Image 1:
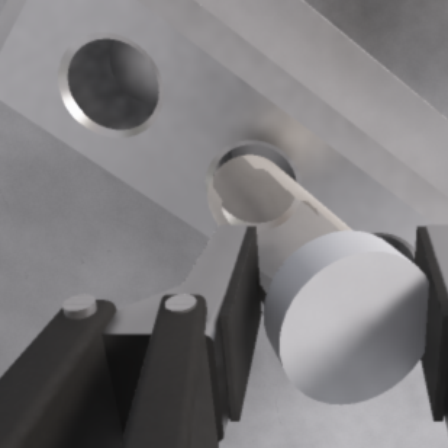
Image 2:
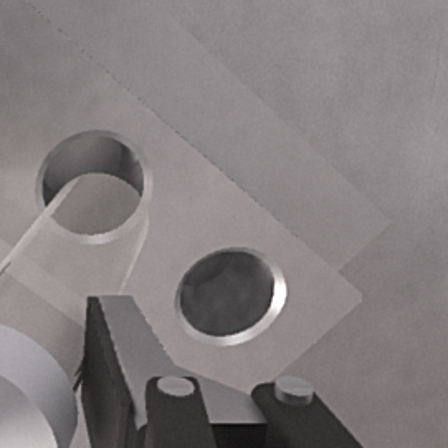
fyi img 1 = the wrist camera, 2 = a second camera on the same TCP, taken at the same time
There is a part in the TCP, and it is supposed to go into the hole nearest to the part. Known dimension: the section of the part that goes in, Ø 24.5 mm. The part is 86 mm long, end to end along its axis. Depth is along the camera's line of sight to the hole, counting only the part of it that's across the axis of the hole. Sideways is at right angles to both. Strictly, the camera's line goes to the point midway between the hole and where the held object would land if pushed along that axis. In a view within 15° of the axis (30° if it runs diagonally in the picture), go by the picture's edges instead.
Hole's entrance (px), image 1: (254, 187)
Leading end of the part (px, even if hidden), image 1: (247, 194)
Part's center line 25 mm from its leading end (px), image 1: (269, 219)
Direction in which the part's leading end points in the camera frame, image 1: [-0.36, -0.32, 0.87]
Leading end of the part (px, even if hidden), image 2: (100, 218)
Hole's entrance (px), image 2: (93, 189)
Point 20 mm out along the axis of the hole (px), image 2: (105, 213)
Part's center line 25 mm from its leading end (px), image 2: (73, 261)
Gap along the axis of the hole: 0.0142 m
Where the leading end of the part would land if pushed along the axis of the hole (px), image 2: (92, 201)
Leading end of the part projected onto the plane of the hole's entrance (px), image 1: (253, 177)
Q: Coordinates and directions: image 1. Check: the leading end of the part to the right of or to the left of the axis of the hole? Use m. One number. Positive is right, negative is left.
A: -0.0011
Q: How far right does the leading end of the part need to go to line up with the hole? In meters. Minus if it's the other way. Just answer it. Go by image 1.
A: 0.0011
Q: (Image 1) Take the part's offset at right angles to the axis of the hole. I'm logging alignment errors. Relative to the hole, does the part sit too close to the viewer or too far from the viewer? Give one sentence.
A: It sits too close to the viewer.
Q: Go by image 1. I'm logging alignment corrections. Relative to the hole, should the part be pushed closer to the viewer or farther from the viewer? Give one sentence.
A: It should be pushed farther from the viewer.
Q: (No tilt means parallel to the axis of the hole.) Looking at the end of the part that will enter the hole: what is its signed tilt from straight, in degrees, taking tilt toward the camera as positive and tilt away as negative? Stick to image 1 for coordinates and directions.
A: -13°
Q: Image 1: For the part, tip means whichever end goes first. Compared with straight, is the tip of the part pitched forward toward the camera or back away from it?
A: The tip is pitched back away from the camera.
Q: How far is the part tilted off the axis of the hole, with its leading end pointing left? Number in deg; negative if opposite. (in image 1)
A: 18
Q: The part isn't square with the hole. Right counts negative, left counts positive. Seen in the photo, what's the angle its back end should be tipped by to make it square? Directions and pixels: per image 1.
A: 18°
